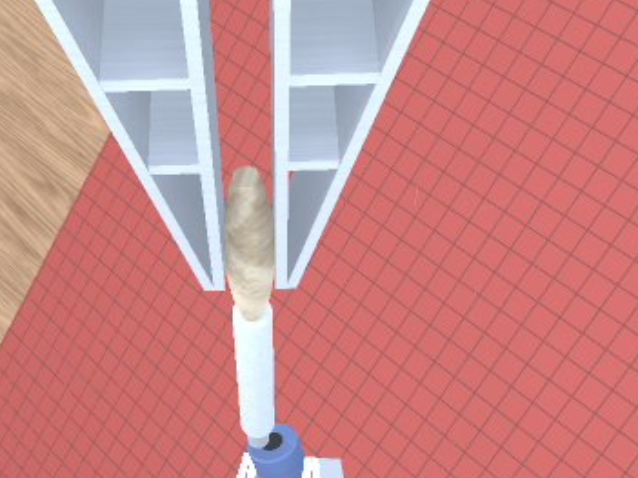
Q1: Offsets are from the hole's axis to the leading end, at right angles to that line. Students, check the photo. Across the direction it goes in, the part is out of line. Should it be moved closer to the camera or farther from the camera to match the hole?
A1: Closer
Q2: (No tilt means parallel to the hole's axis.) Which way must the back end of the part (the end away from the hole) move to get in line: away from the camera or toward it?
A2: Away from the camera
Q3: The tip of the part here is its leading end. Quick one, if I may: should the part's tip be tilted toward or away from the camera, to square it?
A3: Toward
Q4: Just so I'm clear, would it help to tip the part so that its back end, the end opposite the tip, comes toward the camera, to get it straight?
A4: No
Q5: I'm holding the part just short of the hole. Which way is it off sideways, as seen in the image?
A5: Left.
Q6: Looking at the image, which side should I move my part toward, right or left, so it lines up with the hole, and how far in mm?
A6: Right, 2.2 mm
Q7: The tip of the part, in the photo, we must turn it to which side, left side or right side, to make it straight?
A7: right
